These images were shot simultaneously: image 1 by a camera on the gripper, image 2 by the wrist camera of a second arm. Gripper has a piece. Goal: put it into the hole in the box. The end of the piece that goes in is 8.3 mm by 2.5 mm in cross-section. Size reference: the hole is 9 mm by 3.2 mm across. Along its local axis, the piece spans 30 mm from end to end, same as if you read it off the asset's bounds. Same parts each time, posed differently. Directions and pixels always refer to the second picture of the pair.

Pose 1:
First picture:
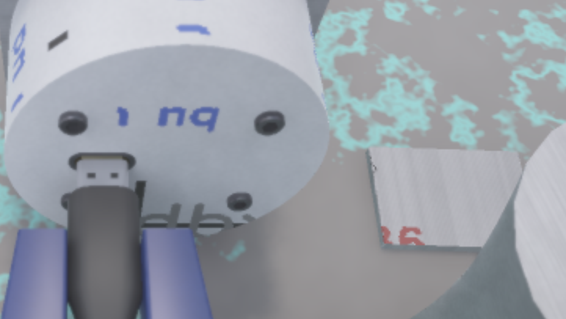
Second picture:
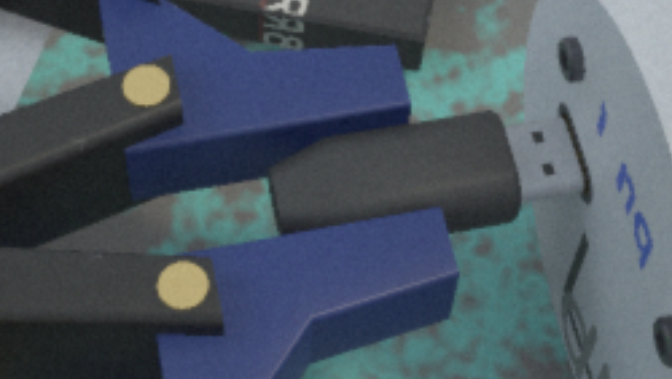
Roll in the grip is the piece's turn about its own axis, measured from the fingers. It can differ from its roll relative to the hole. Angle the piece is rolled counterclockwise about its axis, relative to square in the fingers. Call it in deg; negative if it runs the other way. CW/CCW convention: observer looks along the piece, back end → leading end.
0
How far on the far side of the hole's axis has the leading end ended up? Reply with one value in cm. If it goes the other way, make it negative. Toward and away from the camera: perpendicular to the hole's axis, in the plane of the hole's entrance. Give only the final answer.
0.00
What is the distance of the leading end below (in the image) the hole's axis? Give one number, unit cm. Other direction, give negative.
0.00
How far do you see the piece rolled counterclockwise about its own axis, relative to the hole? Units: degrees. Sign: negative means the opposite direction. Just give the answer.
0
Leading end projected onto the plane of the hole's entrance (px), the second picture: (575, 153)
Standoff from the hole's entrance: 0.02 cm

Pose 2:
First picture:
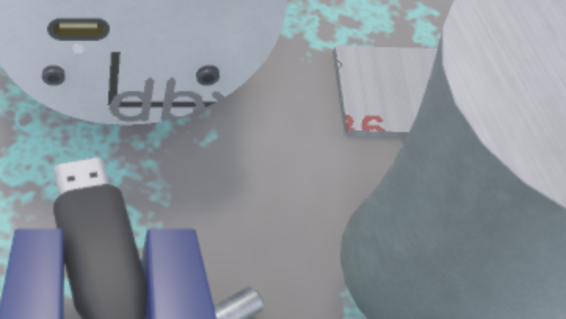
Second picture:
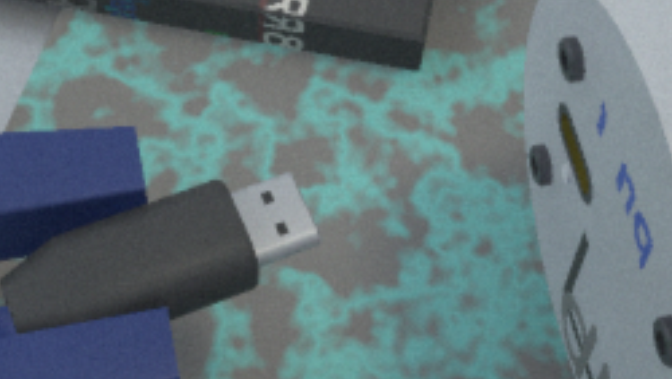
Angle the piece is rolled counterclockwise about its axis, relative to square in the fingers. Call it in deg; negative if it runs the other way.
0
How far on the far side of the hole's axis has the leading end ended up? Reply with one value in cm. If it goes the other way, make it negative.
0.17
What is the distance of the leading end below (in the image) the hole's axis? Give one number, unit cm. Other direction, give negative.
0.07
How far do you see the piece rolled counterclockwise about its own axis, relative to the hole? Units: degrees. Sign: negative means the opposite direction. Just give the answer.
0
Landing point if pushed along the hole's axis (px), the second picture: (571, 161)
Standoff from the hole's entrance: 2.73 cm

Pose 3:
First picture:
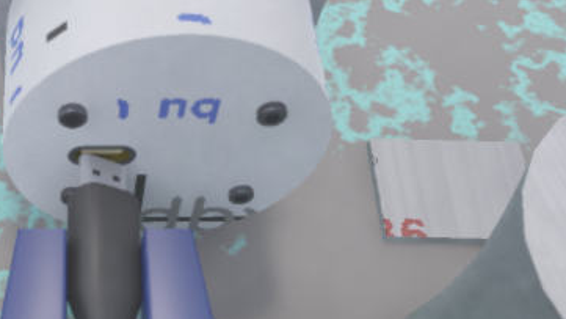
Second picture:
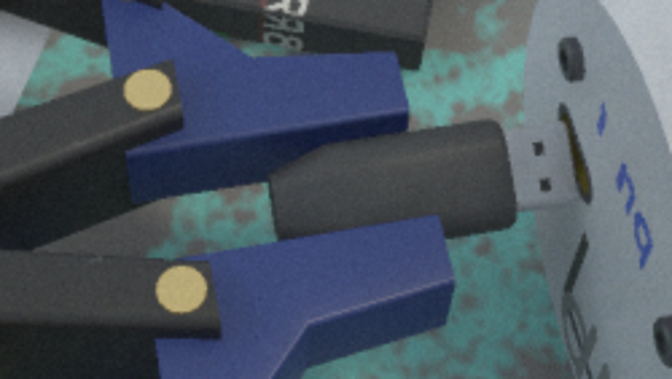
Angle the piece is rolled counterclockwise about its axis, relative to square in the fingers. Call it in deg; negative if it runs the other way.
-28
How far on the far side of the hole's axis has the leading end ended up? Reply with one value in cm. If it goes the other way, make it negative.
0.14
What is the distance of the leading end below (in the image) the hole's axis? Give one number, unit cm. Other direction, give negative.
0.08
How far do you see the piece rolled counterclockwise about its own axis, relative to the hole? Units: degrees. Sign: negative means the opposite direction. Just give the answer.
-28
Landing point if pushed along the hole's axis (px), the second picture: (572, 161)
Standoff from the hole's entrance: 0.02 cm

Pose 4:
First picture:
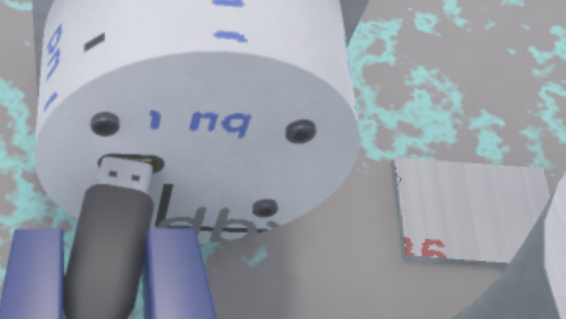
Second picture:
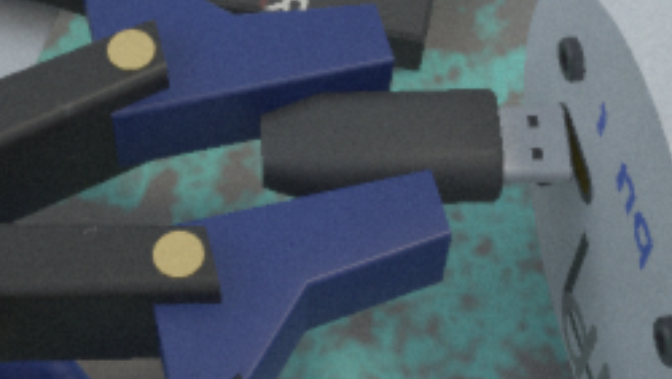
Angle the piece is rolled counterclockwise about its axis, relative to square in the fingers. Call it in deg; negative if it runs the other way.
0
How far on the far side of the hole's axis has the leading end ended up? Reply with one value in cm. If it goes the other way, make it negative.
-0.08
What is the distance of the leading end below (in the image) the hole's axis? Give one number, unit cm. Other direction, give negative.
-0.11
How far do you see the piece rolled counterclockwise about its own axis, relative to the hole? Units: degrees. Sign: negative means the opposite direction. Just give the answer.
0
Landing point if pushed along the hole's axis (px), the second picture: (574, 141)
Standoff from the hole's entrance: 0.08 cm

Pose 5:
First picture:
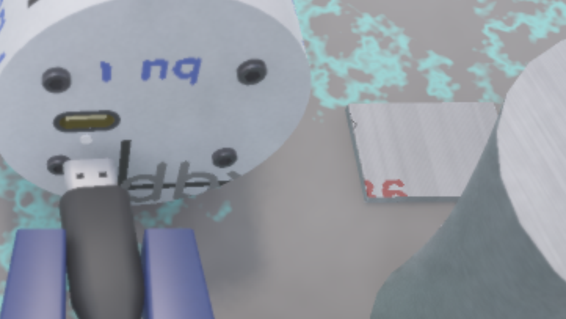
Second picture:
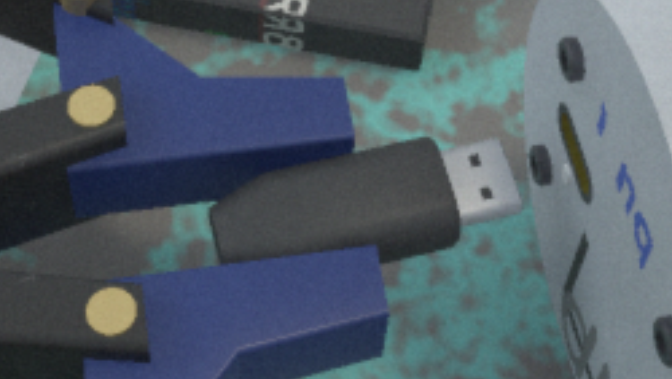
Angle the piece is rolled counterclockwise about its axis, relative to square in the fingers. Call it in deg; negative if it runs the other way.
-3
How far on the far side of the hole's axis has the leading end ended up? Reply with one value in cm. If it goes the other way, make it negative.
0.22
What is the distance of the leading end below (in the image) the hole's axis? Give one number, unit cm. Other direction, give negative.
0.10
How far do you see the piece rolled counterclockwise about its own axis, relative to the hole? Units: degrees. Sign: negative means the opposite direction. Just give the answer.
-3
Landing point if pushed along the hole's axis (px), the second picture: (571, 164)
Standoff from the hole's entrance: 0.63 cm

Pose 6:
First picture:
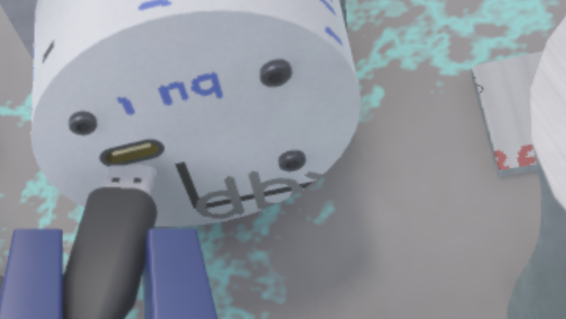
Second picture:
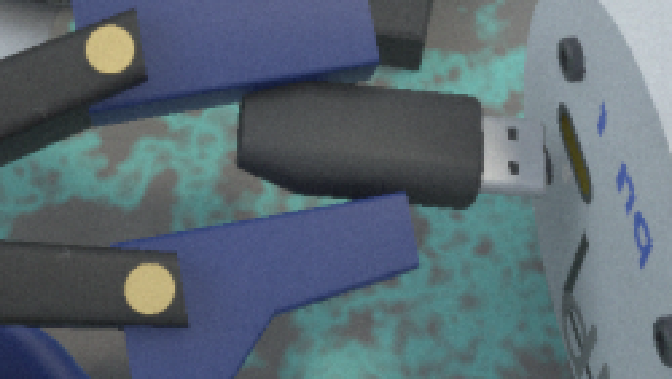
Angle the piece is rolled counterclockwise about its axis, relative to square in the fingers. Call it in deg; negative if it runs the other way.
15
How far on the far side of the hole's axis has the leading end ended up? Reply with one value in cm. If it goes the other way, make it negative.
0.00
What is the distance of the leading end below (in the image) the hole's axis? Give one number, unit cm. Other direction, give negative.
0.00
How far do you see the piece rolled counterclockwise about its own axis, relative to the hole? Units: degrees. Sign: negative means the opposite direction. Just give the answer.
-5
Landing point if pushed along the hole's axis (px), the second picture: (575, 153)
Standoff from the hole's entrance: 0.34 cm
